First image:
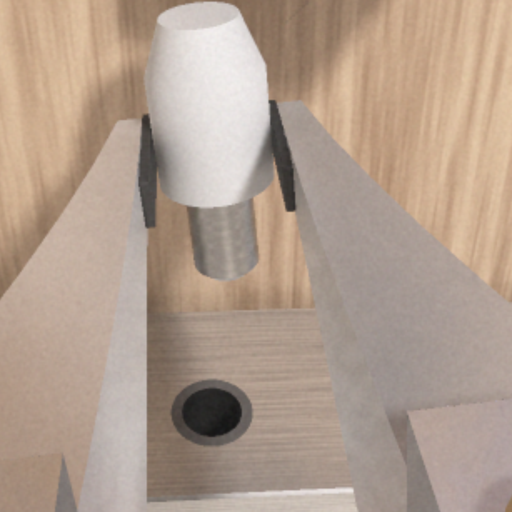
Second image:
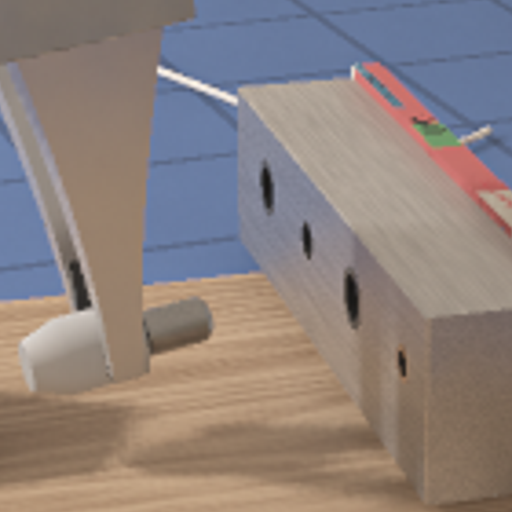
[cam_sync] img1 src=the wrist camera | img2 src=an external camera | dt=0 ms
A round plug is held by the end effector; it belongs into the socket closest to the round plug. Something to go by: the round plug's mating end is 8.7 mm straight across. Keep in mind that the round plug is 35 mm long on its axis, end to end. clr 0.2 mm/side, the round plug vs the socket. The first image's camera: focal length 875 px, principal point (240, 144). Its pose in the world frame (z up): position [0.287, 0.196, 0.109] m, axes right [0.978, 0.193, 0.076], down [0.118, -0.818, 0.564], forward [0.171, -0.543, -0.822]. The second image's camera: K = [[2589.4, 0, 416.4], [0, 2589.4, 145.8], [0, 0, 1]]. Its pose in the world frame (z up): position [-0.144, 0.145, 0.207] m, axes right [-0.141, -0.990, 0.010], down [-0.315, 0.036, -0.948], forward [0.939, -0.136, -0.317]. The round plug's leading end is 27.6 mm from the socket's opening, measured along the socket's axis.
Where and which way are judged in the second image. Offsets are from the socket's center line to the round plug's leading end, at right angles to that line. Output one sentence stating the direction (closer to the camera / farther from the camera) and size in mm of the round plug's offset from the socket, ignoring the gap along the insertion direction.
The round plug is 2.2 mm farther from the camera.
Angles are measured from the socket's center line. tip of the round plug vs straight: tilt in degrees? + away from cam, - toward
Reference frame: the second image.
+3°
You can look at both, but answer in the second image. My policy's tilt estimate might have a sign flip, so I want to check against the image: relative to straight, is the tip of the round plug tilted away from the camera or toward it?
The tip is tilted away from the camera.
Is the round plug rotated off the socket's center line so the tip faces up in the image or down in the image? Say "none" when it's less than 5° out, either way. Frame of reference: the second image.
up
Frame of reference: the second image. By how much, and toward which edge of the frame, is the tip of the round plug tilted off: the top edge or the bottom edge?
9° toward the top edge
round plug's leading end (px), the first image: (227, 267)
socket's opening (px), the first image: (212, 411)
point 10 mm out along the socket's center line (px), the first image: (213, 366)
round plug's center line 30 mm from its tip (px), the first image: (203, 59)
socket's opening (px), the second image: (352, 298)
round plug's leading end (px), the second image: (207, 316)
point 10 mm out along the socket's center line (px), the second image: (301, 303)
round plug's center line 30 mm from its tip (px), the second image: (54, 359)
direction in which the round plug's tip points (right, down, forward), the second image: [0.91, -0.24, 0.34]
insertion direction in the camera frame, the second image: [0.95, -0.09, 0.29]
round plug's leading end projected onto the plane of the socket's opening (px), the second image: (349, 301)
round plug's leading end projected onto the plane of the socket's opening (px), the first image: (223, 403)
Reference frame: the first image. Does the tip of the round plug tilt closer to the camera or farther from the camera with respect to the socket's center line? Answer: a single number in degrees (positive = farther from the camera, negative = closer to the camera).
-7
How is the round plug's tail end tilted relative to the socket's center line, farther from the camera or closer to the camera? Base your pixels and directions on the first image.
farther
